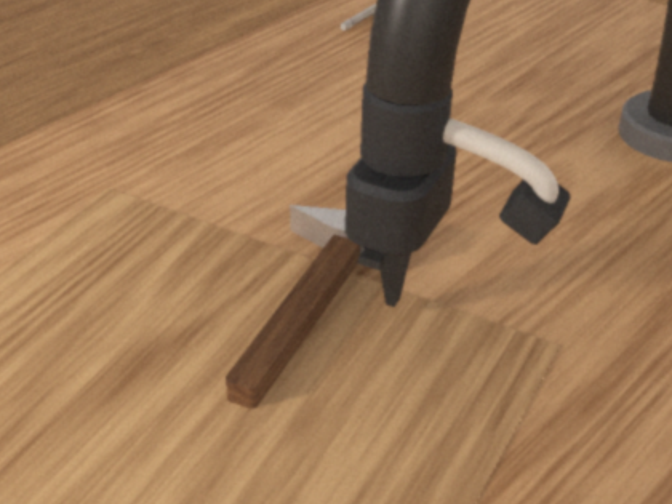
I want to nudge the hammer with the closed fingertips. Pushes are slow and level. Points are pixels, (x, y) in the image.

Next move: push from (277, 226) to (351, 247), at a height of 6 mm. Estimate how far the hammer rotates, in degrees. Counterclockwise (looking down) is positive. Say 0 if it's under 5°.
-15
